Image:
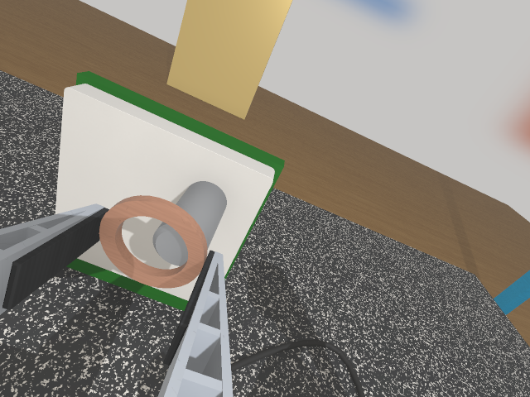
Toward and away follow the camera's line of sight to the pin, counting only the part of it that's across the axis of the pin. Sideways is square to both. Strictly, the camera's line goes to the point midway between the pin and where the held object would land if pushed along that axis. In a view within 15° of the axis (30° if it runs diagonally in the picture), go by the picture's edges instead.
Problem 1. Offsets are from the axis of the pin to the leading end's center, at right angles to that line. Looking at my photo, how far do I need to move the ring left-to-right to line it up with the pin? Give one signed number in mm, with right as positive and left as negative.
+8.2 mm
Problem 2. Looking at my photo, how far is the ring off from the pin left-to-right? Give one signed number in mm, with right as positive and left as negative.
-8.2 mm
